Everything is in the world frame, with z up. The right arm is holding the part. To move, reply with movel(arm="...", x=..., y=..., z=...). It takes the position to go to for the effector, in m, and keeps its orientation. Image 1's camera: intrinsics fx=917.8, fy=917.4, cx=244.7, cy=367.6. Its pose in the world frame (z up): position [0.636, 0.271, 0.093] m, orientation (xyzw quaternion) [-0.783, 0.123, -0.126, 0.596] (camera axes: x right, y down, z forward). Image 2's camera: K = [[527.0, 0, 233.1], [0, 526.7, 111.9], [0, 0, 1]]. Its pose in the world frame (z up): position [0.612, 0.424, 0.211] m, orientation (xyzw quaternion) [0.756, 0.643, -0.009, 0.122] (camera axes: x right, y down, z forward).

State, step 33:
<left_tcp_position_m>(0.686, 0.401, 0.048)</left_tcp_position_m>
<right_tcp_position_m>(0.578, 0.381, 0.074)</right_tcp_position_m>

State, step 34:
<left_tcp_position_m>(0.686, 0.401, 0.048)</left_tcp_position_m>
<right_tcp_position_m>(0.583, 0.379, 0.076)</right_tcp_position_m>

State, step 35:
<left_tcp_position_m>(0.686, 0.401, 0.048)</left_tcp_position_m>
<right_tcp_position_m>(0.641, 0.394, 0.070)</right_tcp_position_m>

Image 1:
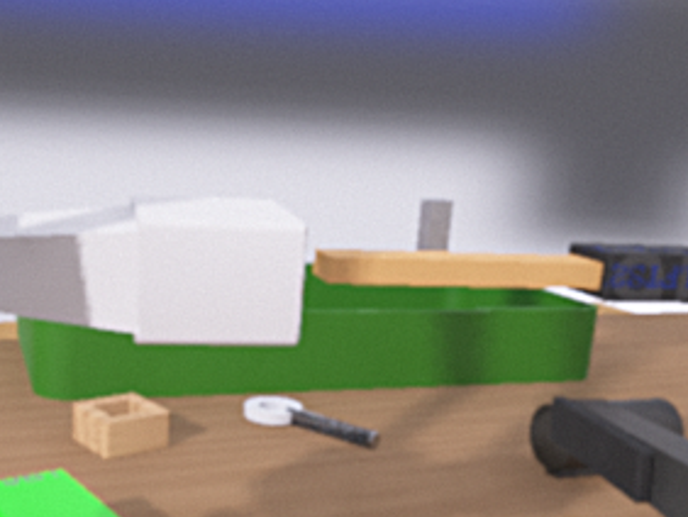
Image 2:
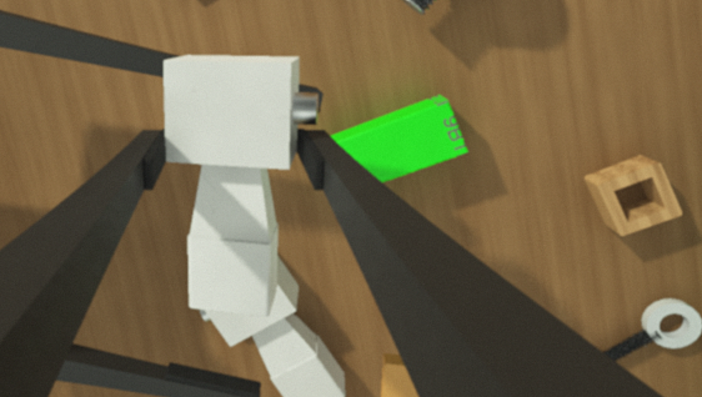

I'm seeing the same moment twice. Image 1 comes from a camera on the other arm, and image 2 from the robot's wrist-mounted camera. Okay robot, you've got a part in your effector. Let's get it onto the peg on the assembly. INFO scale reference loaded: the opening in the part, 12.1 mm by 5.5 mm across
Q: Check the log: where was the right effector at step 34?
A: (0.583, 0.379, 0.076)
